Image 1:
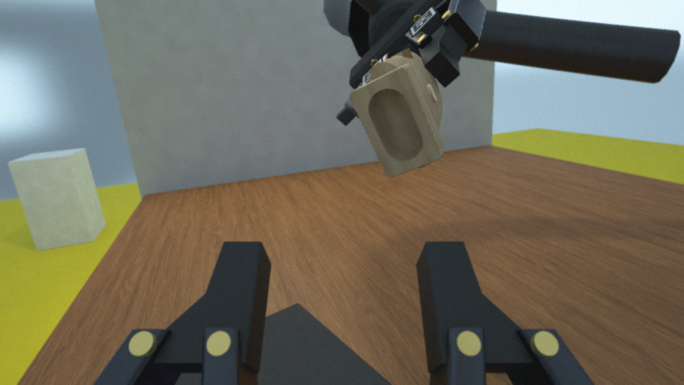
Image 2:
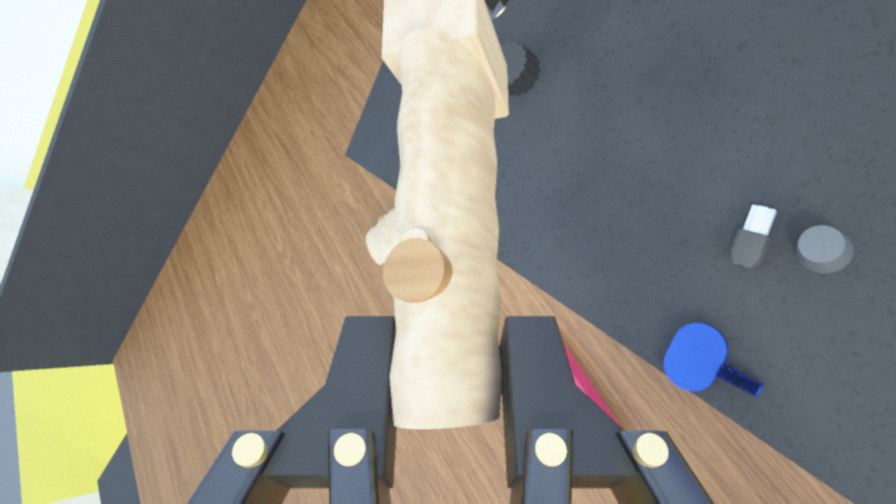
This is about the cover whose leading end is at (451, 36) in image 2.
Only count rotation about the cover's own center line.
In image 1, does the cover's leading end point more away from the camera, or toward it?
toward

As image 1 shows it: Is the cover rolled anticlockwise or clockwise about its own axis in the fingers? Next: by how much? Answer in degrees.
clockwise, 18°
